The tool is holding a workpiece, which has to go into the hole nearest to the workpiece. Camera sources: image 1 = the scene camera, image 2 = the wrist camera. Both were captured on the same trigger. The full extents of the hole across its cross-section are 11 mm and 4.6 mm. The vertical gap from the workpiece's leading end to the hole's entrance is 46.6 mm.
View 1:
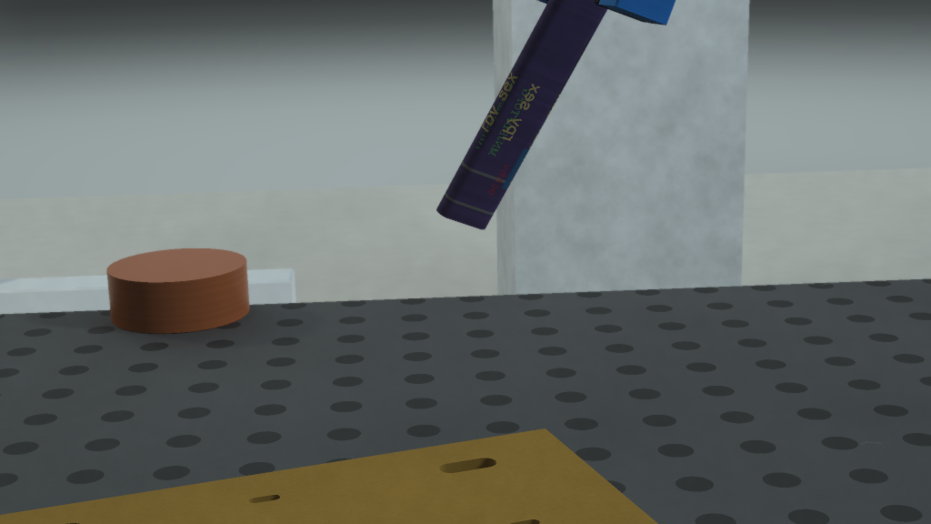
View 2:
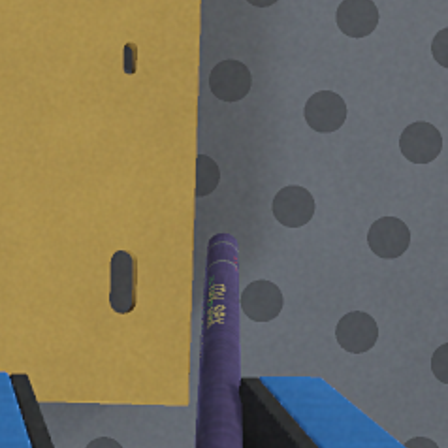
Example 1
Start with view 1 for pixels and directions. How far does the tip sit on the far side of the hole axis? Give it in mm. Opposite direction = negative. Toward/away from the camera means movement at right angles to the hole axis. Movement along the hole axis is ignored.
0

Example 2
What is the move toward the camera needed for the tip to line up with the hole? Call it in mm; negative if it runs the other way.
0

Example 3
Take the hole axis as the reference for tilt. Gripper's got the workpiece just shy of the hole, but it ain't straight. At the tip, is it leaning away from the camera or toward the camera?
Away

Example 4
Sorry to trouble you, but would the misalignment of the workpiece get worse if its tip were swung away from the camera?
Yes

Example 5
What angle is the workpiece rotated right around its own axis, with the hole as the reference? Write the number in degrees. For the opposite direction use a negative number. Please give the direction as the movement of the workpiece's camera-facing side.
1

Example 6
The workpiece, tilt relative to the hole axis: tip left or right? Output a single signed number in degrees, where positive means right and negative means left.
-28

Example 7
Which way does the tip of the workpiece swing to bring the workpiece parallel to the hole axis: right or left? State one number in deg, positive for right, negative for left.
28
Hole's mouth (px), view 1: (467, 465)
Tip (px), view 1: (461, 219)
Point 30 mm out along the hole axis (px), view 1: (464, 309)
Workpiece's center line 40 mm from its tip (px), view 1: (570, 19)
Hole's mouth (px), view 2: (123, 281)
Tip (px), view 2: (220, 270)
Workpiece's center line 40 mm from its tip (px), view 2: (217, 424)
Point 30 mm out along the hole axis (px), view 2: (177, 275)
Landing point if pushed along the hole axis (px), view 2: (125, 281)
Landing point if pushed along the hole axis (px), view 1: (466, 464)
